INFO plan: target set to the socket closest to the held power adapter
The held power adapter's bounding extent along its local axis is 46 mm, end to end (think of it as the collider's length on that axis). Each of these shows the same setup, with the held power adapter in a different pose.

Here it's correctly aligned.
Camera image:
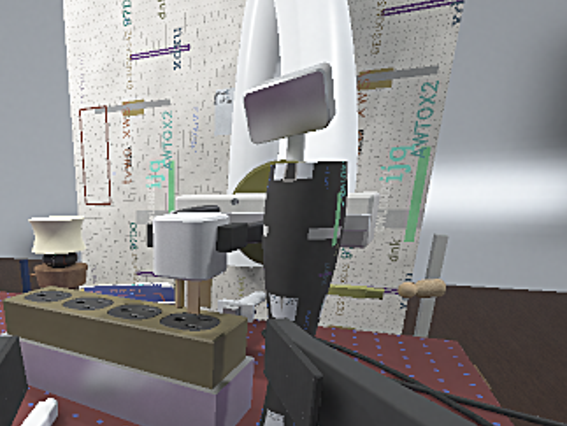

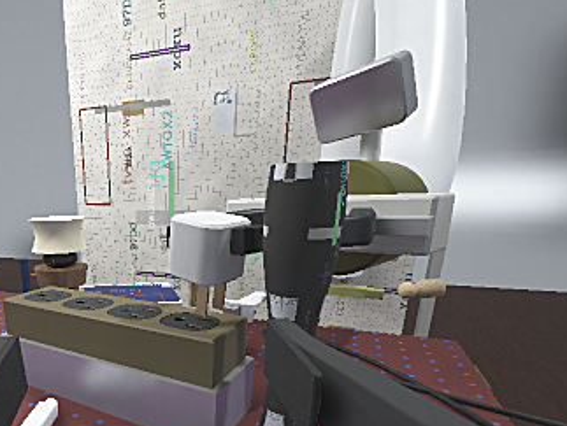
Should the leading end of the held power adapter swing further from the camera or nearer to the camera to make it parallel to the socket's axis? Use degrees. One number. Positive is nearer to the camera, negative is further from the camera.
6

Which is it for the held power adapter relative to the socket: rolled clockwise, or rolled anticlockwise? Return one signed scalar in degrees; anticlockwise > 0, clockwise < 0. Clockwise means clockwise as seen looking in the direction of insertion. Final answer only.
-14

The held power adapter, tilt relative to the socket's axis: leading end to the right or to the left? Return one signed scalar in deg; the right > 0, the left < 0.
-4

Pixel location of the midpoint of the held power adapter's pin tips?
(201, 309)

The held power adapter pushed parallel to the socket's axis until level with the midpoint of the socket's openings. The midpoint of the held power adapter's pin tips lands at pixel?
(201, 320)

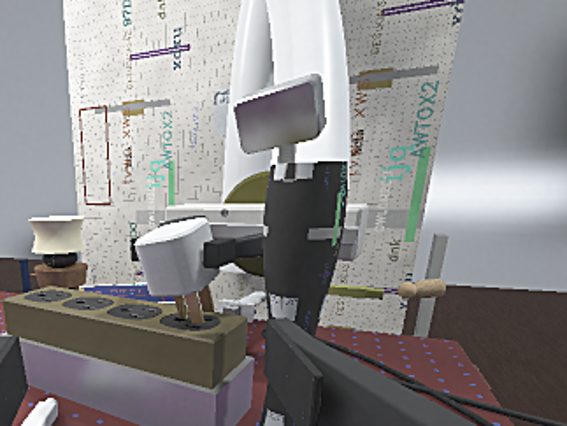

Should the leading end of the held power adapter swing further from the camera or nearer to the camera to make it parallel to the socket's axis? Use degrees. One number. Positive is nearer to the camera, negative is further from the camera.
4

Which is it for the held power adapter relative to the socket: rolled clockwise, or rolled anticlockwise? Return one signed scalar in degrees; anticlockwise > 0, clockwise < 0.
0

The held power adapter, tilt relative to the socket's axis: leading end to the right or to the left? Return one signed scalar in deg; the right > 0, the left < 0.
15

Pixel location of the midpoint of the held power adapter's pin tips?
(194, 317)

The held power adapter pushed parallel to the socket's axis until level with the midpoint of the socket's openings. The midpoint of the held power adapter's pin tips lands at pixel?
(194, 322)

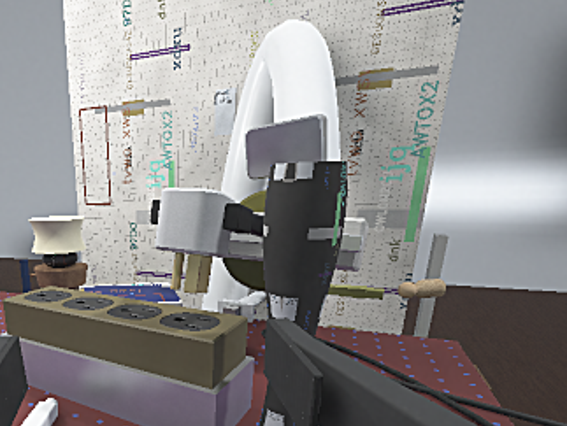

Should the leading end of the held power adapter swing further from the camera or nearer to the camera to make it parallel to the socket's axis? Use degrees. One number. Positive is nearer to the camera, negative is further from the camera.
-10

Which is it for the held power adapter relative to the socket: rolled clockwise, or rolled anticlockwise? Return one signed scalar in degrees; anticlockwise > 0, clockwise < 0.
2

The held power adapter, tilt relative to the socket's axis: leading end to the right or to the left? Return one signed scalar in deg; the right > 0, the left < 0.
-7

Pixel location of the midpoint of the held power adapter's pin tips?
(185, 291)

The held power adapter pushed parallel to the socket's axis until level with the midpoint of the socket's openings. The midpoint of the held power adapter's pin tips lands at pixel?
(185, 323)

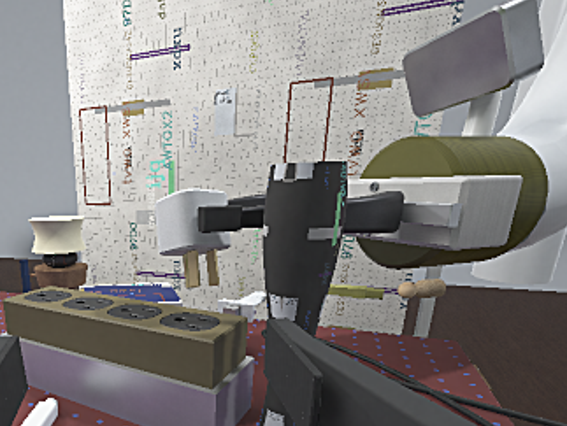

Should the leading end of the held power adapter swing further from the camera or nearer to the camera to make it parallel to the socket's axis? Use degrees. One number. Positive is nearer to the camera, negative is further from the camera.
-15

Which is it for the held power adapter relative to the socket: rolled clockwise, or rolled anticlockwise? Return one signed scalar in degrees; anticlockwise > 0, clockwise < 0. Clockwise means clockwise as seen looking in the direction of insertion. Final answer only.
-21

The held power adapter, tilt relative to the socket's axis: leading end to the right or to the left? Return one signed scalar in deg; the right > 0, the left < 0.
6

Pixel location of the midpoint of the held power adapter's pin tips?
(197, 287)

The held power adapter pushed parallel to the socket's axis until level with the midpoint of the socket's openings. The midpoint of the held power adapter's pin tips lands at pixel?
(197, 316)

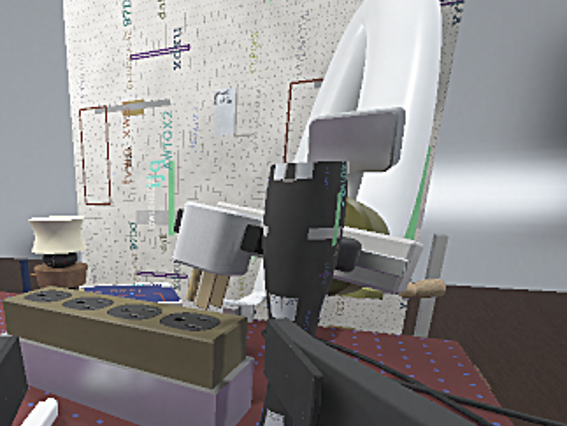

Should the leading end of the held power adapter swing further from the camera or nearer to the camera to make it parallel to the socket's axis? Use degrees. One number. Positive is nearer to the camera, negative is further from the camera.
-3

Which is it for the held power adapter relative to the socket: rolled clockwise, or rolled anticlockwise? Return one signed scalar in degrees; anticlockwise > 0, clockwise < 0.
-7

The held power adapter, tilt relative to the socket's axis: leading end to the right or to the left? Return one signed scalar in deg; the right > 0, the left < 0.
-13

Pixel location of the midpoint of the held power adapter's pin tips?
(199, 303)

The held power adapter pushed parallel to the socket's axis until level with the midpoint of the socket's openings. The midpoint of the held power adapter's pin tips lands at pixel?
(199, 323)

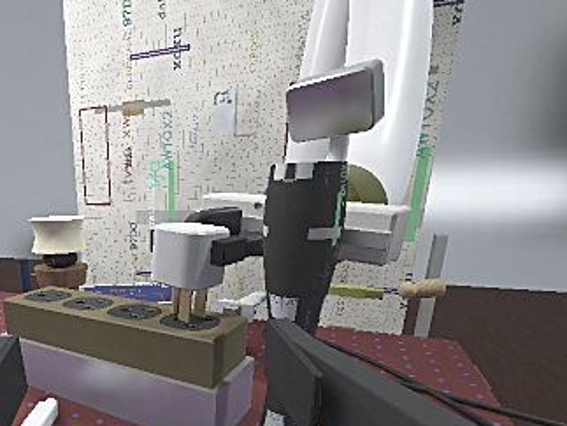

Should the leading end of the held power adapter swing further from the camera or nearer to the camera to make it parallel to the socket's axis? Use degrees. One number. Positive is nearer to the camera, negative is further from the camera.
1

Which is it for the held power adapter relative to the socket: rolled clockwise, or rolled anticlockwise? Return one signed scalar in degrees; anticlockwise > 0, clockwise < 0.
-9

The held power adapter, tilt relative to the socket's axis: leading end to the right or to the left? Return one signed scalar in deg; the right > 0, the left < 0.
-5

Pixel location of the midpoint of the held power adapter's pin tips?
(183, 316)

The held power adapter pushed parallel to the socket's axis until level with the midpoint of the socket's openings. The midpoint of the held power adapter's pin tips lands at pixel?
(183, 318)

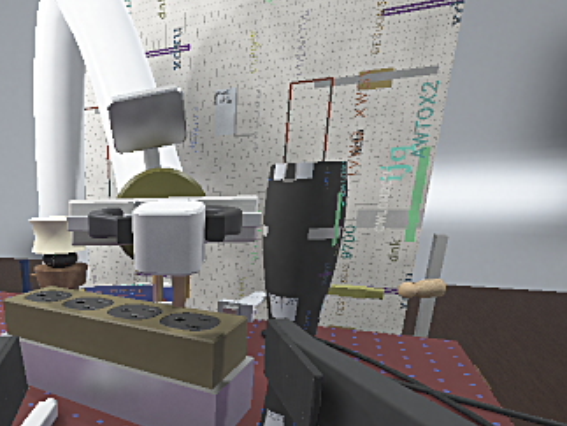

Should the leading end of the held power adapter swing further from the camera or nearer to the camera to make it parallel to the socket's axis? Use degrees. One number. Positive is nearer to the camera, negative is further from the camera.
6

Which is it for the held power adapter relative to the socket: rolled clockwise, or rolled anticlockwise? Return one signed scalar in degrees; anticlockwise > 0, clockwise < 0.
20

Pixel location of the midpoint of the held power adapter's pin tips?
(170, 302)

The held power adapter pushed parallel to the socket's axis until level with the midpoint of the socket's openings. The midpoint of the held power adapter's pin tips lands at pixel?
(170, 324)
